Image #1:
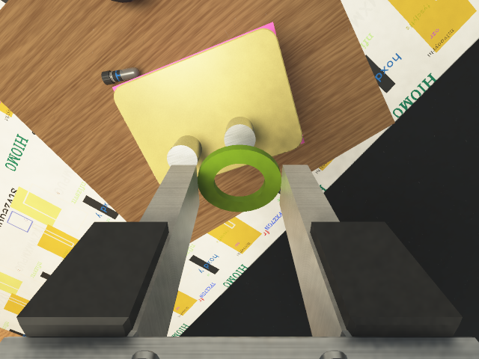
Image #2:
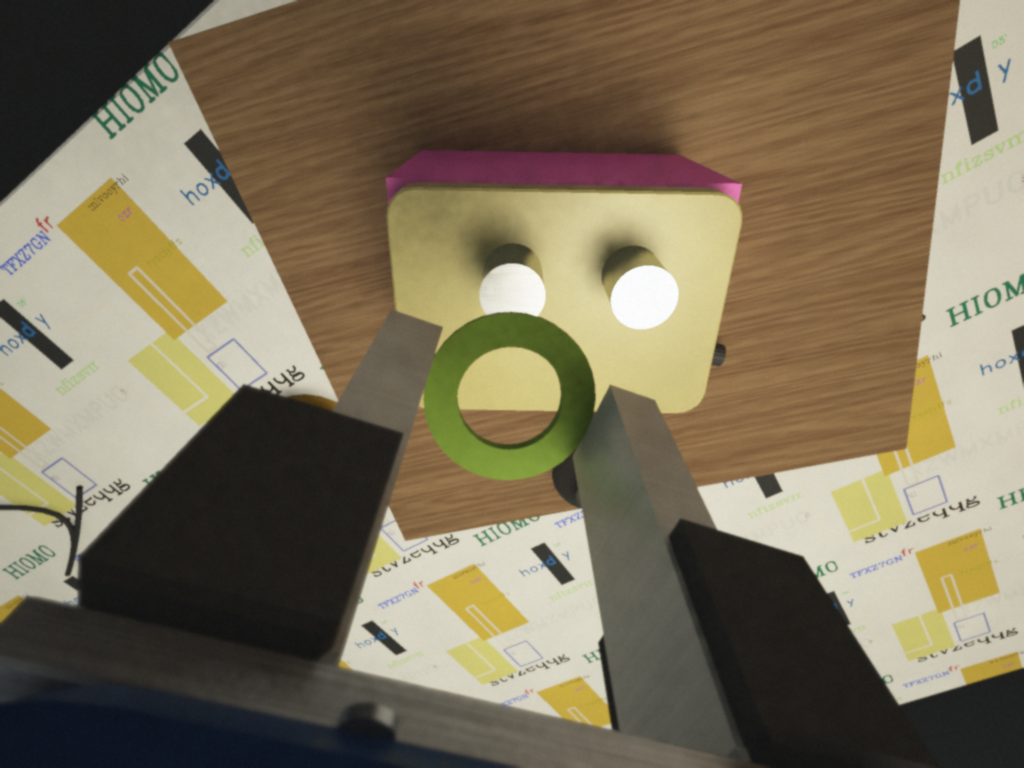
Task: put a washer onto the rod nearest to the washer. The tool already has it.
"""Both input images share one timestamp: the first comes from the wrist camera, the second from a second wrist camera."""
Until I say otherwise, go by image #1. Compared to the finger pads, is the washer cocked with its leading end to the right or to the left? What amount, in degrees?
Unclear from this view: somewhere between 8 deg left and 22 deg right. I'd look again from closer, or from another side.
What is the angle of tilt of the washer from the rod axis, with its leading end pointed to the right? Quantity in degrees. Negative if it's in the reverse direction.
-1
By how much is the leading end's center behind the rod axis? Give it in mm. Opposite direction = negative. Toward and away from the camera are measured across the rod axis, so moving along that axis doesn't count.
-0.4
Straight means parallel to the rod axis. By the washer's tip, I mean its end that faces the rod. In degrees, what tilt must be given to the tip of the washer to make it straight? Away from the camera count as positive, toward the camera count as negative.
+16°
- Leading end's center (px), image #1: (239, 178)
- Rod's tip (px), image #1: (239, 139)
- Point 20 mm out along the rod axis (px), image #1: (239, 148)
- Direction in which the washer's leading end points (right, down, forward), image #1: [0.00, -0.66, 0.75]
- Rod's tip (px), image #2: (512, 296)
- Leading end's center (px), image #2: (509, 395)
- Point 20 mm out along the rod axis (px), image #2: (511, 317)
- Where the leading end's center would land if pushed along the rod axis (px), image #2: (511, 297)
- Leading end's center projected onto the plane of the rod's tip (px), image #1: (239, 139)
